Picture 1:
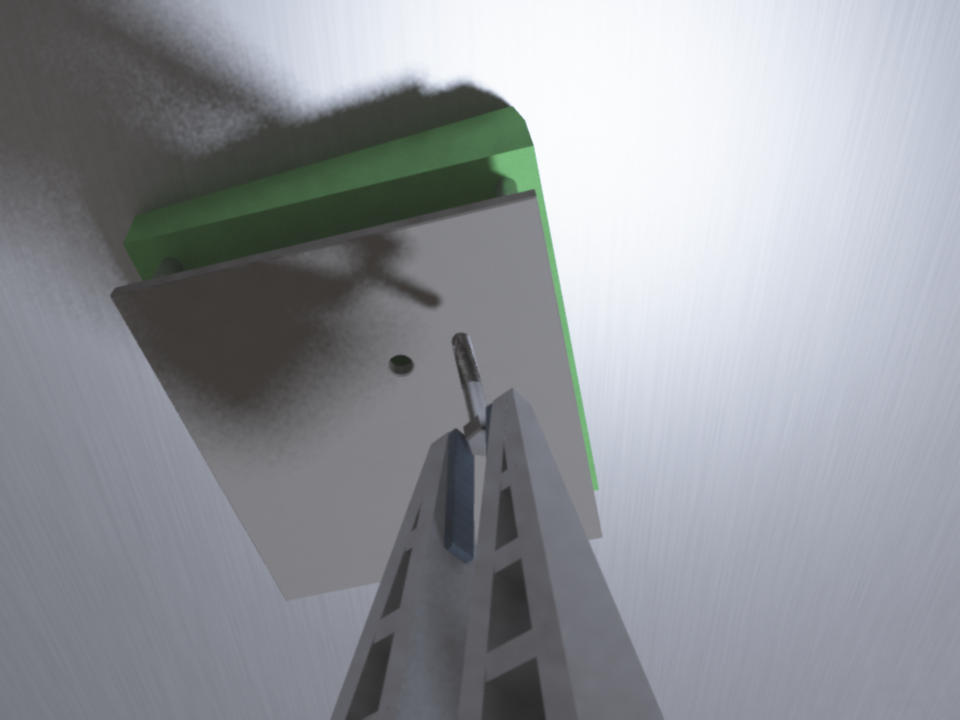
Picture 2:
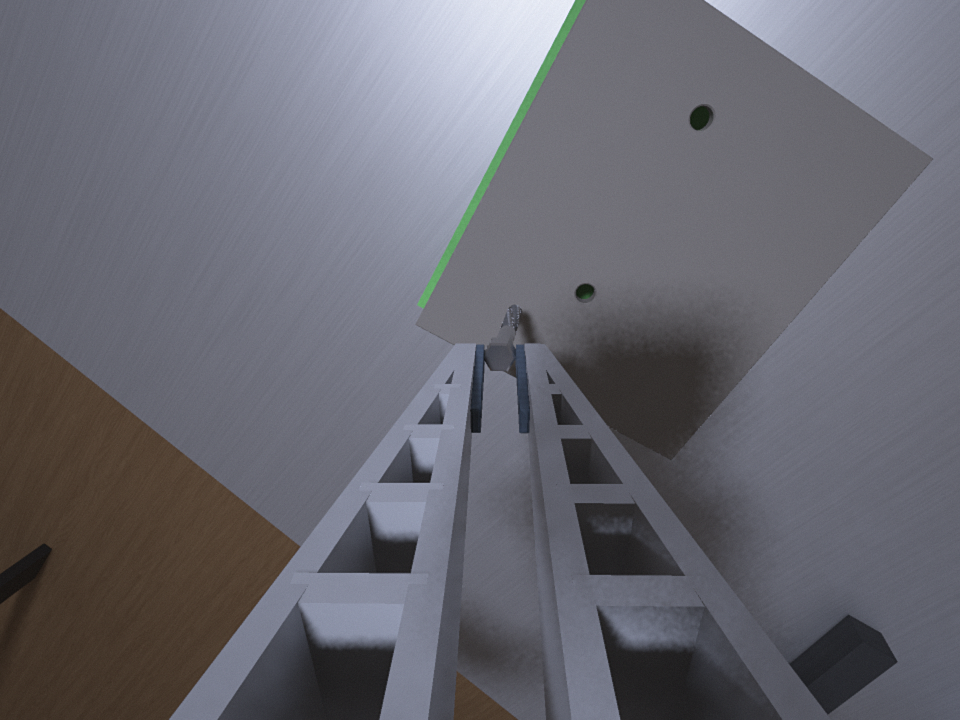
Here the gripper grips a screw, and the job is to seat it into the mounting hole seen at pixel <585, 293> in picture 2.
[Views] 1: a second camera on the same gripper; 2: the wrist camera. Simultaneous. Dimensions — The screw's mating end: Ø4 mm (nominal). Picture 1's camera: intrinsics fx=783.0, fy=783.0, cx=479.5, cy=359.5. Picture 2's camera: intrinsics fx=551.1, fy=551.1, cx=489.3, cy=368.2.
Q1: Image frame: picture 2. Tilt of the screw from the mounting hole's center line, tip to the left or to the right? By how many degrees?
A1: Right, 4°
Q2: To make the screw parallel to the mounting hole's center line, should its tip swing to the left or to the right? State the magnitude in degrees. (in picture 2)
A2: Left, 4°
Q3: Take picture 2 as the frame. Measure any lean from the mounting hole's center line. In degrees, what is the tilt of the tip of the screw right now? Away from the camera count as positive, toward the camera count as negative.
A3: +3°
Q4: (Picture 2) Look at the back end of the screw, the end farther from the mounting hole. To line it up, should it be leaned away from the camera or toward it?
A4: Away
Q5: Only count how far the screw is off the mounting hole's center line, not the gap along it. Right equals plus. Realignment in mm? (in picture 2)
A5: 19.1 mm
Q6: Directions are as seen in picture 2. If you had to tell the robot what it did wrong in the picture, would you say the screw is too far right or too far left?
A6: I'd say it's too far left.
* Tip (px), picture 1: (460, 339)
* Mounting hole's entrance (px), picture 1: (400, 365)
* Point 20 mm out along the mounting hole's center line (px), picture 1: (398, 422)
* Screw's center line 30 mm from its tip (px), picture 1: (483, 432)
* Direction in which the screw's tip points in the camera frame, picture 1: [-0.15, -0.55, 0.82]
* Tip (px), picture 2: (514, 311)
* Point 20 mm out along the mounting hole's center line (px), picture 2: (592, 319)
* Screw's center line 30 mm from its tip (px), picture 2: (500, 352)
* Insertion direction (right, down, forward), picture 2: [0.07, -0.43, 0.90]
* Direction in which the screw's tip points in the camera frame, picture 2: [0.14, -0.38, 0.91]
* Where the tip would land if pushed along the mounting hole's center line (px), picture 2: (516, 297)
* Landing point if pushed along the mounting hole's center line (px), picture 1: (458, 311)
